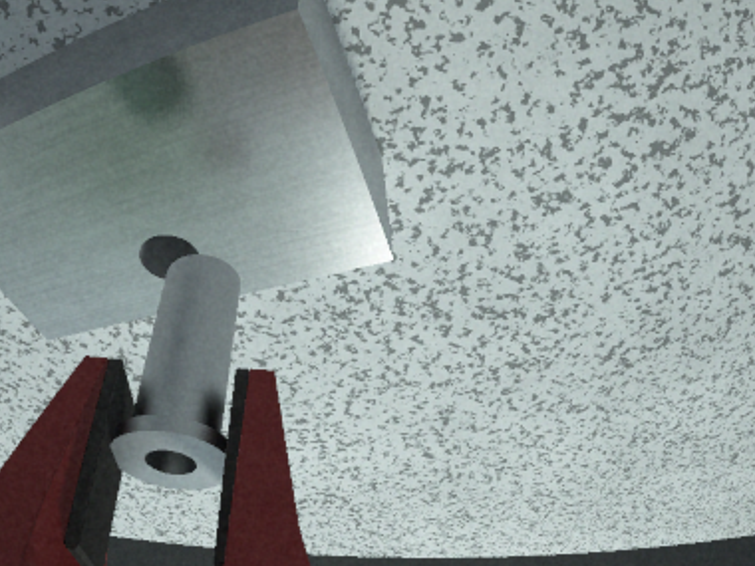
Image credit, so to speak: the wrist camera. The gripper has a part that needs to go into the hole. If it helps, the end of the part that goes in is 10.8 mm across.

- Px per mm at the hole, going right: 5.6
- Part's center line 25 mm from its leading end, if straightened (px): x=175, y=433
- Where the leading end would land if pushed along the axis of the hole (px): x=218, y=207
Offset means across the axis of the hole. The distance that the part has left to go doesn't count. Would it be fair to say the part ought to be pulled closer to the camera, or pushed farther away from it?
pushed
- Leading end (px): x=203, y=281
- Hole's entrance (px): x=169, y=258
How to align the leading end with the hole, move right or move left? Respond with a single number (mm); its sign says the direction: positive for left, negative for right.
+6
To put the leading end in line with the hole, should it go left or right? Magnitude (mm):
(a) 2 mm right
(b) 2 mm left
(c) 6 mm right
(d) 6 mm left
d
